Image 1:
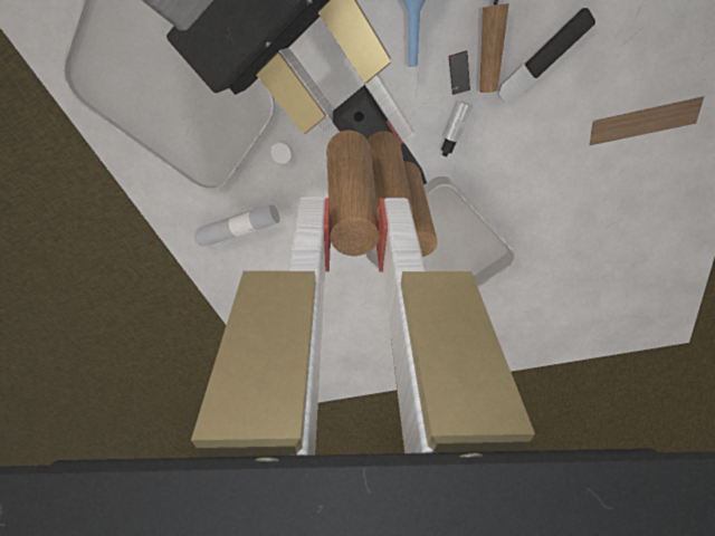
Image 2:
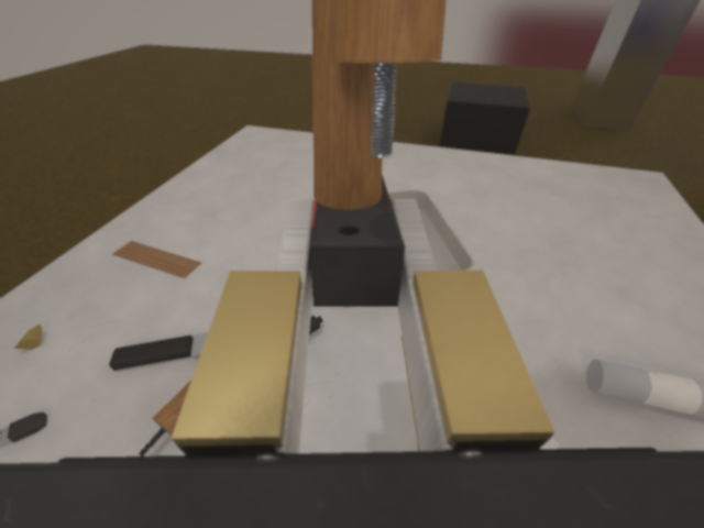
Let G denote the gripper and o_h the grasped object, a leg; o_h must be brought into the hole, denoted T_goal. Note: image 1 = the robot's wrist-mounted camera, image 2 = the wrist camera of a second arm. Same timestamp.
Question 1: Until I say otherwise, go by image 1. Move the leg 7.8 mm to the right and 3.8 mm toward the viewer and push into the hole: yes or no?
Yes. It's already straight, so go ahead.
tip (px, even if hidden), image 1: (347, 137)
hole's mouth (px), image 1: (358, 117)
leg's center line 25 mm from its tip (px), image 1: (348, 155)
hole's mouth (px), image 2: (348, 229)
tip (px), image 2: (381, 154)
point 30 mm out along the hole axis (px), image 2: (350, 126)
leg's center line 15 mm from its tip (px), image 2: (384, 92)
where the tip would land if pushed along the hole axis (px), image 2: (376, 231)
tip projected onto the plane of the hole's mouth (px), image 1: (347, 123)
